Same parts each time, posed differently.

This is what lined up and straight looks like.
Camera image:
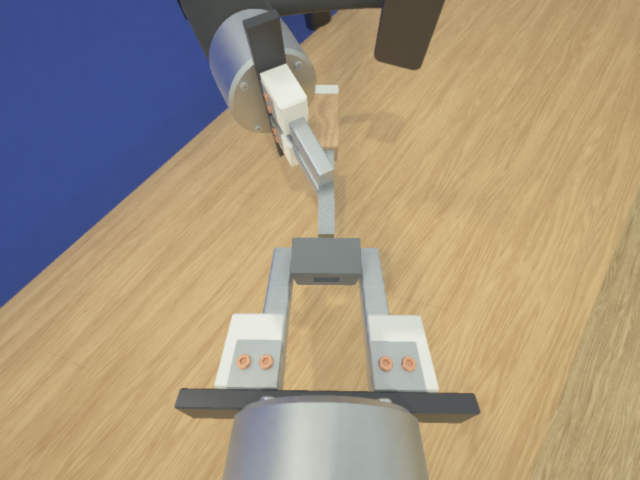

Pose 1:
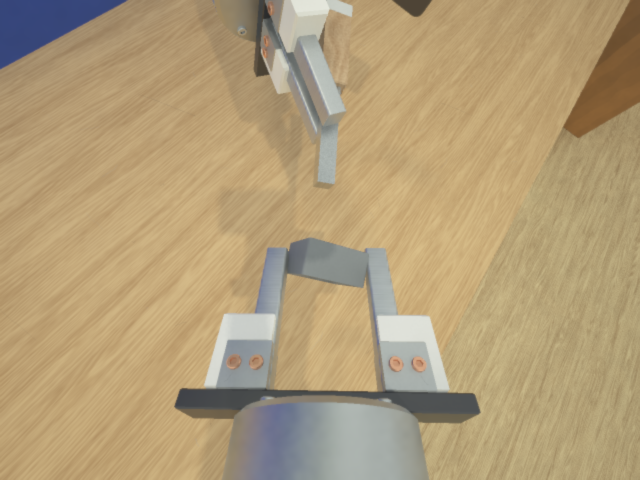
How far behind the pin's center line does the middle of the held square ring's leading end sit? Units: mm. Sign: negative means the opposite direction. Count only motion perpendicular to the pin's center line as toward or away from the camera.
12.5
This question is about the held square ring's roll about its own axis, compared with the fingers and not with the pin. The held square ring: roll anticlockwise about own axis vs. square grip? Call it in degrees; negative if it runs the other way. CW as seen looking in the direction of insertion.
-24
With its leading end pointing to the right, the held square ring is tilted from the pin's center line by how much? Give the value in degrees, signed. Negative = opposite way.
8
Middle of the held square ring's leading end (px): (327, 247)
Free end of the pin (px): (323, 185)
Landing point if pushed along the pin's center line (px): (331, 194)
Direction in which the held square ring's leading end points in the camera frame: [0.20, -0.96, 0.18]

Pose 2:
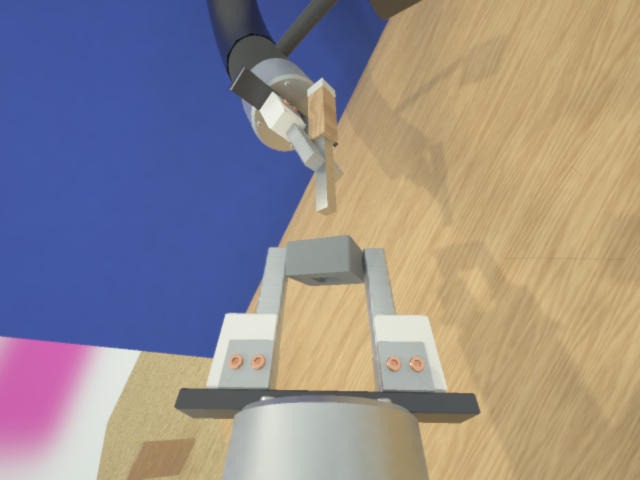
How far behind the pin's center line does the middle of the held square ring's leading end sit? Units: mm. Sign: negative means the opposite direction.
-9.9
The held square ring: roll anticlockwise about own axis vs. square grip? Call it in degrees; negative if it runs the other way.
20
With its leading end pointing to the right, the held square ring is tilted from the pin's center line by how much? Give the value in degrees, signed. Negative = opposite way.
3
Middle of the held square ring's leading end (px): (327, 247)
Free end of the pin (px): (326, 211)
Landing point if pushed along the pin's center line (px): (325, 203)
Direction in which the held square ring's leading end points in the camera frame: [0.01, -0.95, 0.32]

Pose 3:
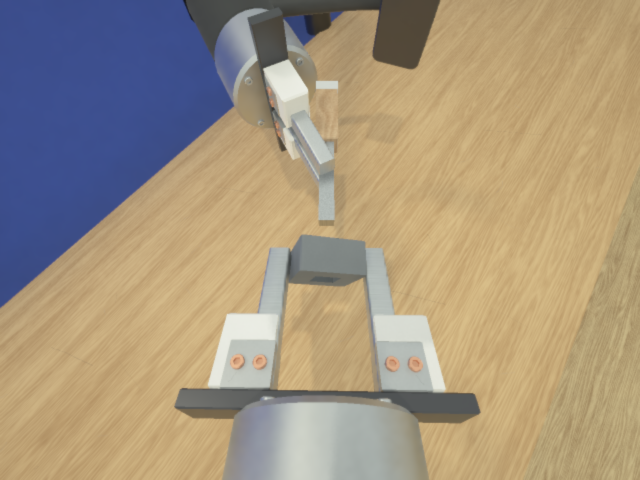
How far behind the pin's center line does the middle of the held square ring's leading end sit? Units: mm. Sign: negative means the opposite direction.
-3.1
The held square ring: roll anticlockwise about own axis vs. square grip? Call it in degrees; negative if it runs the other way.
-17
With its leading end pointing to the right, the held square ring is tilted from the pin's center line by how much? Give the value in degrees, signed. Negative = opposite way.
0
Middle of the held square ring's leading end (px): (325, 247)
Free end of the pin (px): (326, 223)
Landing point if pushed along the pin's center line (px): (325, 220)
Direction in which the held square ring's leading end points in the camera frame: [0.01, -0.94, 0.34]
